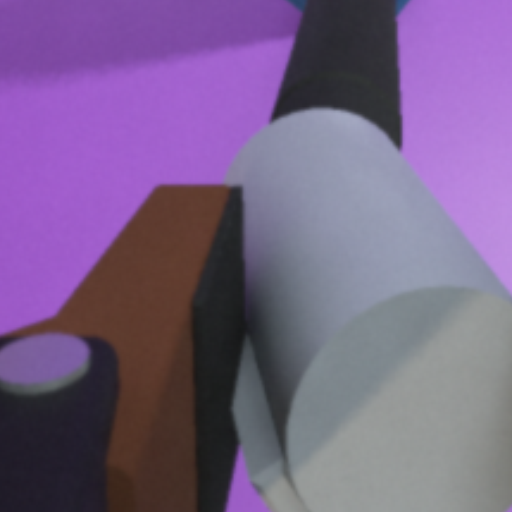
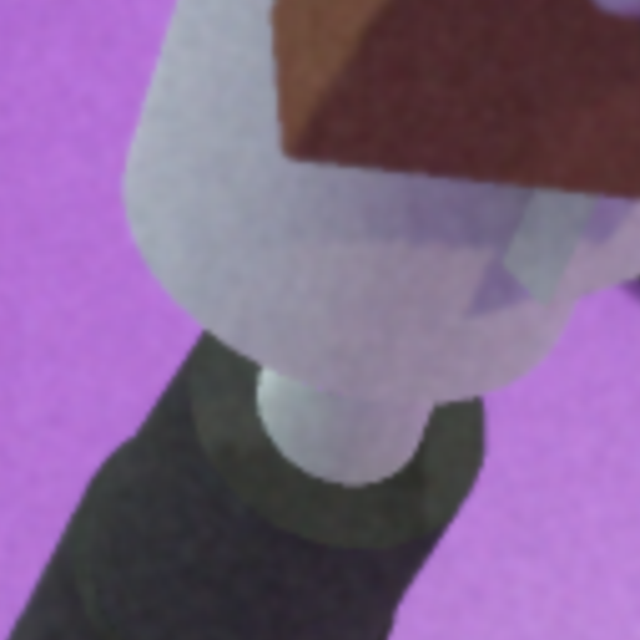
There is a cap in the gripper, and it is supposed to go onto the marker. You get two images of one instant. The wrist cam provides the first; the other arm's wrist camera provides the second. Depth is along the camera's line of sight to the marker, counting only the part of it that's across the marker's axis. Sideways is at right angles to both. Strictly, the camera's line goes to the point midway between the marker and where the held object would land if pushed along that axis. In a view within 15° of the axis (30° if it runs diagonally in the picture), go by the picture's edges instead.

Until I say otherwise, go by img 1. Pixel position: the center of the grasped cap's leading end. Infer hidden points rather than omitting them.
(315,201)

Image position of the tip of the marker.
(323,227)

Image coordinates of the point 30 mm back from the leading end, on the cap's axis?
(400,367)

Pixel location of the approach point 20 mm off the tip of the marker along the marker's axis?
(311,329)

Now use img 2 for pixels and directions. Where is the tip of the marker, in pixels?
(418,286)

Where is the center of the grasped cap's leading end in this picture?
(350,236)

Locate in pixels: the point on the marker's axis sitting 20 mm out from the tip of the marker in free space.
(604,1)

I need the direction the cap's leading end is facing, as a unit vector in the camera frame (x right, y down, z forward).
[-0.31, 0.69, 0.66]

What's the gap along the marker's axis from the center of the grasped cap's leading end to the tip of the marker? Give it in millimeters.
4.1 mm

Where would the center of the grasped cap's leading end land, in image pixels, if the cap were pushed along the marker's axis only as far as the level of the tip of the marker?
(318,289)

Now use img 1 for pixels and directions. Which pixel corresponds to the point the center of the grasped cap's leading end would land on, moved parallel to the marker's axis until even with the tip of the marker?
(317,185)

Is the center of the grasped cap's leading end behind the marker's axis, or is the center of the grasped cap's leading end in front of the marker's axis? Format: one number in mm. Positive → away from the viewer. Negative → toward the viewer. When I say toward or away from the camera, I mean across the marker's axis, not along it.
-4.2

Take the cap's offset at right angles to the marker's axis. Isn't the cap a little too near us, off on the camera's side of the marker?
Yes

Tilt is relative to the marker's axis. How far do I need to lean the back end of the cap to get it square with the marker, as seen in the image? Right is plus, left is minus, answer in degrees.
-15°

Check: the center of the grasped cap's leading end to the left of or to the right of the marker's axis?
left

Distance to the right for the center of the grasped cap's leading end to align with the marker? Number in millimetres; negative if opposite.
1.2
